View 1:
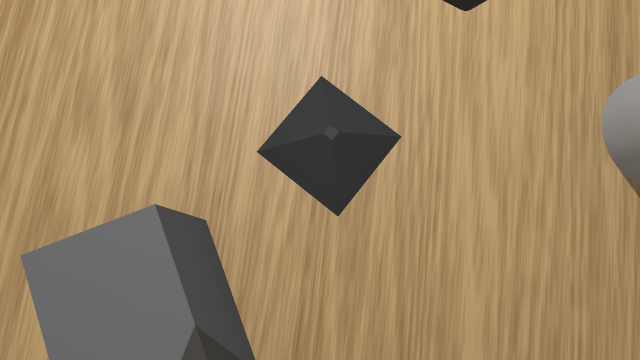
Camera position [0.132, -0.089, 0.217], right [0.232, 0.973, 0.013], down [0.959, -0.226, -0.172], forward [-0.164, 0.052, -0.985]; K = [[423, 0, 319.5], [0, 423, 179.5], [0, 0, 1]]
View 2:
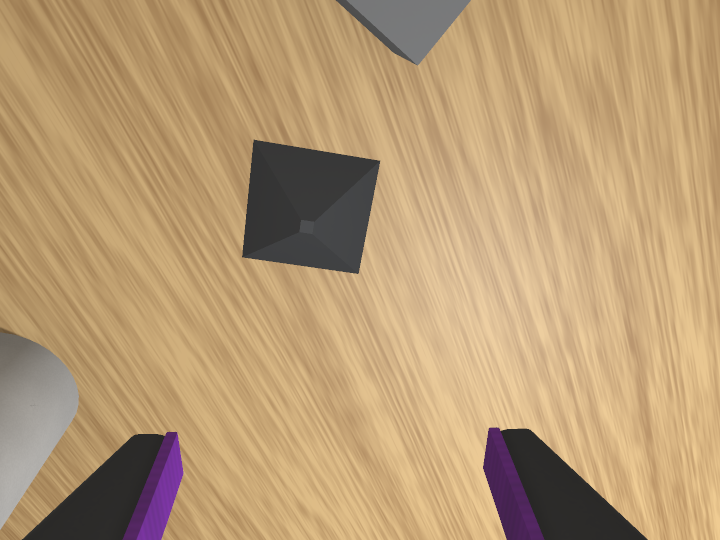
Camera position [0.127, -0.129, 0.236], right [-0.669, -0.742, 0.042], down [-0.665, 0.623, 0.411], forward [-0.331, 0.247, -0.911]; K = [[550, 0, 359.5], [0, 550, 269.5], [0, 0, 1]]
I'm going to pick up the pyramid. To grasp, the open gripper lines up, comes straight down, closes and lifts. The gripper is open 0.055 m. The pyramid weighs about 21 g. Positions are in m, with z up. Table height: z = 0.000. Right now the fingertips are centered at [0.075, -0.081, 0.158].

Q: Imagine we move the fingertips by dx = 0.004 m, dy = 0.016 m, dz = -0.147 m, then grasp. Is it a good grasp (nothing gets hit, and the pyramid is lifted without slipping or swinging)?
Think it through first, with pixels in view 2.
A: Open fingertips: [236, 221] and [364, 221]
Their height above the table: 0.011 m
Way in: clear.
The fingers overlap it by 0.011 m from their tips.
They meet a corner or a slope.
That's too steep for friction to hold.
Answer: No

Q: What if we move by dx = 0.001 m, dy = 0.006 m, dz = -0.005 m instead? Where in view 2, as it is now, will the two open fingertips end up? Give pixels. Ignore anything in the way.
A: [161, 447] and [450, 443]

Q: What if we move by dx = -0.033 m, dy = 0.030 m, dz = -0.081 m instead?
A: [256, 385] and [414, 383]

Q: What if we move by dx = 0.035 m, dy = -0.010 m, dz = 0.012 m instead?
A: [1, 329] and [412, 326]

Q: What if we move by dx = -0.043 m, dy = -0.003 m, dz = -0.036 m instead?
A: [350, 440] and [555, 437]
